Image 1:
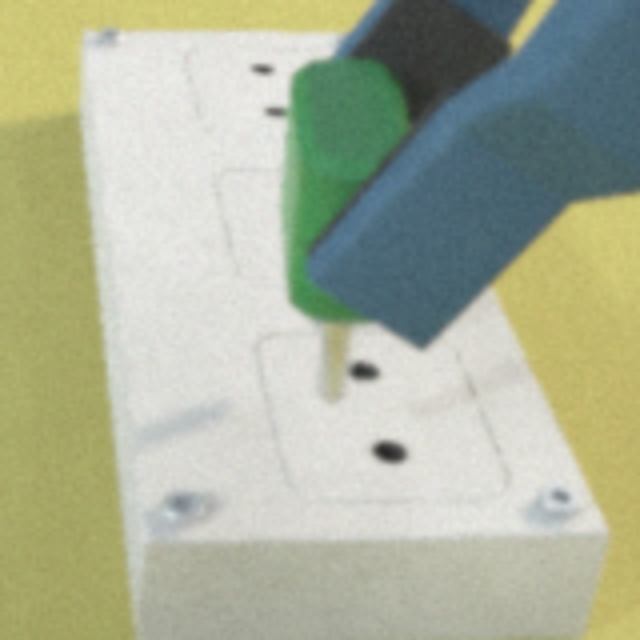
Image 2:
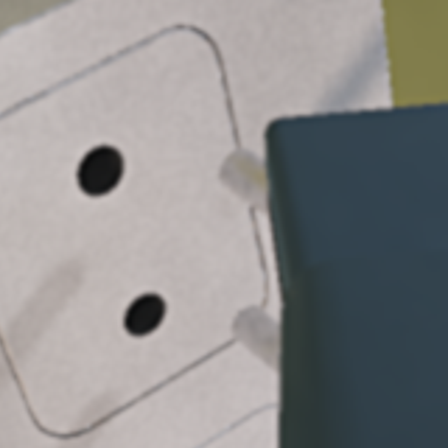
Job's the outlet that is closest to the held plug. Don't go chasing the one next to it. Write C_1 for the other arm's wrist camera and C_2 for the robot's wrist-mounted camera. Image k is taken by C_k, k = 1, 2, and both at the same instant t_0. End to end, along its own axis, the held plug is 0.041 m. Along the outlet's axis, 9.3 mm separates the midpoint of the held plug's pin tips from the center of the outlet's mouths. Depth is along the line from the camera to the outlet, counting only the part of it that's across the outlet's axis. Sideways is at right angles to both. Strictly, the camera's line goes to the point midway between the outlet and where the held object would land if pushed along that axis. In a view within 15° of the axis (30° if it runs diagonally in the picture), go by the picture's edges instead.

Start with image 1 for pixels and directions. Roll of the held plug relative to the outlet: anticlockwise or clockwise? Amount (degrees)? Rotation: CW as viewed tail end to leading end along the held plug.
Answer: 7° clockwise
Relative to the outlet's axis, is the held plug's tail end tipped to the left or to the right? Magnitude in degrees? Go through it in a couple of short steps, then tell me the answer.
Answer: Leading end at (325, 358)
30 mm back along its center line: (344, 176)
If it were straight, that would be at (349, 181)
The difference has a component of 5.3 px to the left
At about 7.37 px/mm, that's 5.3 / 7.37 = 0.7 mm
Its tail end leans asin(0.7 / 30) = 1° that way, so its leading end points to the right
So: 1° left
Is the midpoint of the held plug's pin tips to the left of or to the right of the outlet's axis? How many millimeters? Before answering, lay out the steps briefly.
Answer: Leading end at (325, 358), outlet at (375, 410)
Gap along the axis ≈ 9.3 mm
Pushed straight in, it lands at (319, 409)
Its miss has a component of 56.5 px to the left
Scale that way ≈ 6.8 px/mm
Offset = 56.5 / 6.8 = 8.3 mm
So: 8.3 mm left
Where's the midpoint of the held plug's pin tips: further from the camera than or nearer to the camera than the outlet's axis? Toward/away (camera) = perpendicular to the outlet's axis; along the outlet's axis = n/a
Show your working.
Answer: Image 1: leading end at (325, 358), outlet at (375, 410)
Image 2: leading end at (239, 248), outlet at (124, 246)
Let g be the gap along the axis, d the offset away from image 1's camera, and s the offset to the right in image 1
s ≈ -8.3 mm
In image 1 it looks 6.1 mm out along the axis: 0.79 g + 0.61 d + 0.01 s = 6.1
In image 2 it looks -7.3 mm across the axis (down is positive): 0.69 d + 0.72 s = -7.3
Solving: g = 9.3 mm, d = -1.9 mm
So: Nearer
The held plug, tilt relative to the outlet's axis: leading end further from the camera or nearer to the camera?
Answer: Nearer
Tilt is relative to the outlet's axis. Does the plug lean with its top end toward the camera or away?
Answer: away
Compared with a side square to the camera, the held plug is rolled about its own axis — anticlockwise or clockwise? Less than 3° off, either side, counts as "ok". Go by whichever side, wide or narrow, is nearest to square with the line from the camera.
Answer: Anticlockwise
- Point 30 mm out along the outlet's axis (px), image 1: (402, 240)
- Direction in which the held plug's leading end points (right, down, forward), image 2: [-0.56, -0.51, 0.65]
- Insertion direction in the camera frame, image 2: [-0.54, -0.49, 0.68]
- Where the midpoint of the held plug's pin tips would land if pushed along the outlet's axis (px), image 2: (190, 213)
